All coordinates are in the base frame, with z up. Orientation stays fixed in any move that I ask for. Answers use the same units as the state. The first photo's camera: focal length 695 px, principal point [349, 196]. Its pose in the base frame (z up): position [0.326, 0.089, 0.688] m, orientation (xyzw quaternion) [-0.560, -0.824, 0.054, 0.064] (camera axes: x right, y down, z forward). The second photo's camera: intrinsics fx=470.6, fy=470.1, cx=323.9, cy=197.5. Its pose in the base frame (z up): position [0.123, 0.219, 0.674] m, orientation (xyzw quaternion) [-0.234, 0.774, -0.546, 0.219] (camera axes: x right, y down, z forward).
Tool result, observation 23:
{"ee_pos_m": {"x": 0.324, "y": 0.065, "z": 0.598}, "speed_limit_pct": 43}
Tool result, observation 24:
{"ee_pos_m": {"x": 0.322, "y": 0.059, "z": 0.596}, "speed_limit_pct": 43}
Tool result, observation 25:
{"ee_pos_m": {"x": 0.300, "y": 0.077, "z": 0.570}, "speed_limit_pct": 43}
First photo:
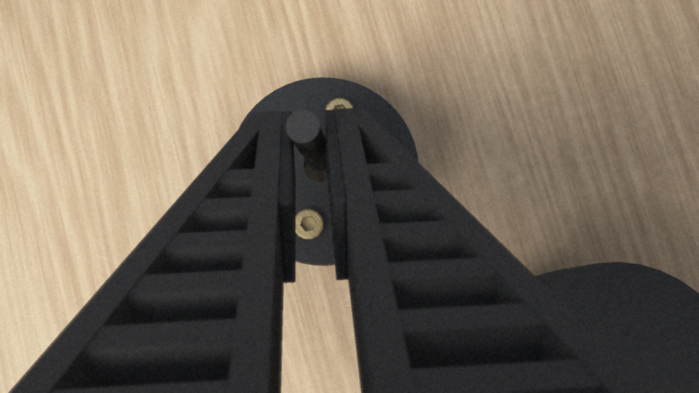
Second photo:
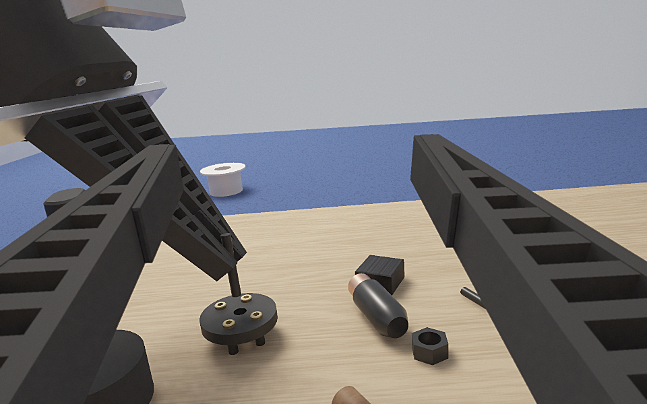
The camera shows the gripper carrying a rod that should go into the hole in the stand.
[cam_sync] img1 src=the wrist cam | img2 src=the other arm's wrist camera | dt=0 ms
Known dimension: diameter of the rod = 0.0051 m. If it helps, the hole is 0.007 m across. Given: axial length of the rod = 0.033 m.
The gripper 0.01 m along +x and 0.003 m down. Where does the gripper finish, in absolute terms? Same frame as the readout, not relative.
{"x": 0.310, "y": 0.077, "z": 0.567}

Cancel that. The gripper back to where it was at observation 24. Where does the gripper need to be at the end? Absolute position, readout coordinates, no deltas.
{"x": 0.322, "y": 0.059, "z": 0.596}

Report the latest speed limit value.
43%
